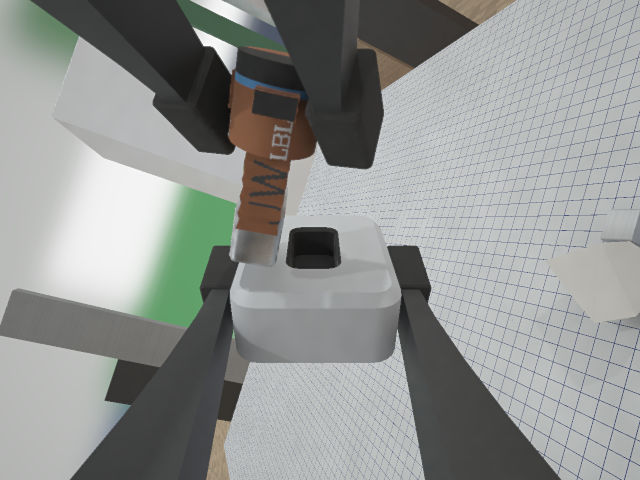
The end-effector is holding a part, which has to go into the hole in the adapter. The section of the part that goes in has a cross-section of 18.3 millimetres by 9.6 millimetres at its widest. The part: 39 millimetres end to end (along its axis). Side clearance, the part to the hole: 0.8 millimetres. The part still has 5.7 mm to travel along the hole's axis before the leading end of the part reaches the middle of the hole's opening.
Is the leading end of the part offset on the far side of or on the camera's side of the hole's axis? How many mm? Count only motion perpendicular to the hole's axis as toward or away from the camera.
9 mm to the camera's side

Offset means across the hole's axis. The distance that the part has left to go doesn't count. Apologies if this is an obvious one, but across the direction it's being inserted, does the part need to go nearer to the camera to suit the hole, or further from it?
further

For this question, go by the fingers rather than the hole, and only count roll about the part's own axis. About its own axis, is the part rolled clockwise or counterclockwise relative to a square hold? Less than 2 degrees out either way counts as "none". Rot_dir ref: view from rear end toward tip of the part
counterclockwise

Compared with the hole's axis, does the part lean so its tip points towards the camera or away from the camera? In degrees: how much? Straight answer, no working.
1 degree away

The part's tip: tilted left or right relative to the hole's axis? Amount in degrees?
12 degrees left

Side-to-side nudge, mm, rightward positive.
13 mm

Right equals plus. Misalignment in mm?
-13 mm
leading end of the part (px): (256, 244)
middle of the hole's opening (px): (313, 246)
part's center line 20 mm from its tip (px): (270, 158)
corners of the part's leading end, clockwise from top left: (241, 223), (279, 230), (274, 268), (229, 260)
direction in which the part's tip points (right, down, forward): [-0.21, 0.86, 0.47]
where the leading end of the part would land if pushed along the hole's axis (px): (258, 265)
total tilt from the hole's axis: 12 degrees
